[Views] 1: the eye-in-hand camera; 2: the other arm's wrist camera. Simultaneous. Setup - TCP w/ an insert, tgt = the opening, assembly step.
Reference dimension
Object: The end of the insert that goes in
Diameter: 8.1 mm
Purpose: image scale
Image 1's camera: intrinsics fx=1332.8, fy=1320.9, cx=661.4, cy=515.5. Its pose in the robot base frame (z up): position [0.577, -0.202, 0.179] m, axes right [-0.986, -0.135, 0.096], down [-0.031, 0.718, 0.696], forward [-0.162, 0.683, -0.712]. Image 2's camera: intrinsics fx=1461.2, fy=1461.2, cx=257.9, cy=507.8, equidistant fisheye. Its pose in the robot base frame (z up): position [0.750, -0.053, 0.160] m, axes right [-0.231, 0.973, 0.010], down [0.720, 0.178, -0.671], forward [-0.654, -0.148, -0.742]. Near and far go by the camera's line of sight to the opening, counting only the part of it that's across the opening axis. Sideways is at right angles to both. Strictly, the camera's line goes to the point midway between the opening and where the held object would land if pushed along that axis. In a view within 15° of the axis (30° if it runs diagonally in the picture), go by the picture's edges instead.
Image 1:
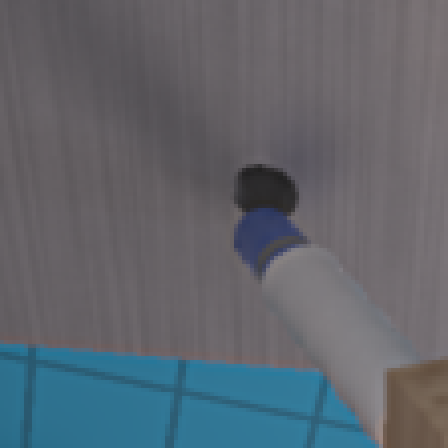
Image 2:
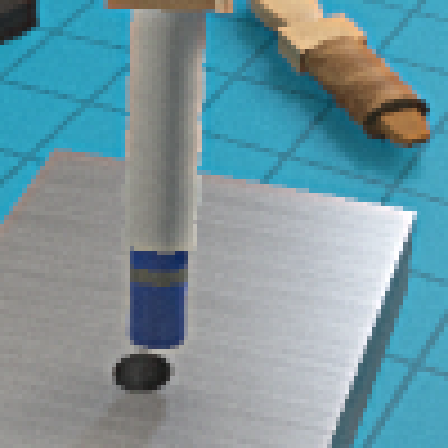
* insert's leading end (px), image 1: (260, 233)
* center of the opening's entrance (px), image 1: (264, 193)
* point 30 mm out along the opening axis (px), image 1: (235, 325)
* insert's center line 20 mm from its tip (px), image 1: (321, 305)
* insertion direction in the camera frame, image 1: [-0.10, -0.70, 0.71]
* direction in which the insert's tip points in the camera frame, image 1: [-0.55, -0.58, 0.60]
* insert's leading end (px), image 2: (156, 343)
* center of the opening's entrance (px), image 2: (142, 372)
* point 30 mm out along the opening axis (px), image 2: (132, 204)
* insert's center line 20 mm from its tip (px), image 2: (161, 203)
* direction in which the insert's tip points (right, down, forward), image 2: [-0.05, 0.94, 0.34]
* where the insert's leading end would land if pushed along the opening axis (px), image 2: (158, 374)
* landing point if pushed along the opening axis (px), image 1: (266, 209)
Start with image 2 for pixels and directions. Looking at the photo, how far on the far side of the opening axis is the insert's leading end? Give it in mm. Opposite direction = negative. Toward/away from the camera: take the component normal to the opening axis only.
-0.7
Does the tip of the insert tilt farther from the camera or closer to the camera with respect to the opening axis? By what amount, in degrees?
28° closer
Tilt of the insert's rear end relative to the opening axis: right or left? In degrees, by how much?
5° right
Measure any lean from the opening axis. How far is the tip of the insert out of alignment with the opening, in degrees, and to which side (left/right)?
5 degrees, left
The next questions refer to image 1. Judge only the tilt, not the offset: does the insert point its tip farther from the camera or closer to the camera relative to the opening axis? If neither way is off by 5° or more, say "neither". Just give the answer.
farther
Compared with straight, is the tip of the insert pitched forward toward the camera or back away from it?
The tip is pitched back away from the camera.
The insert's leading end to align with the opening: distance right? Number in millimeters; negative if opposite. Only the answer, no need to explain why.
-0.6
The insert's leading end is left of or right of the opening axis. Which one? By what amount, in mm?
0.6 mm right
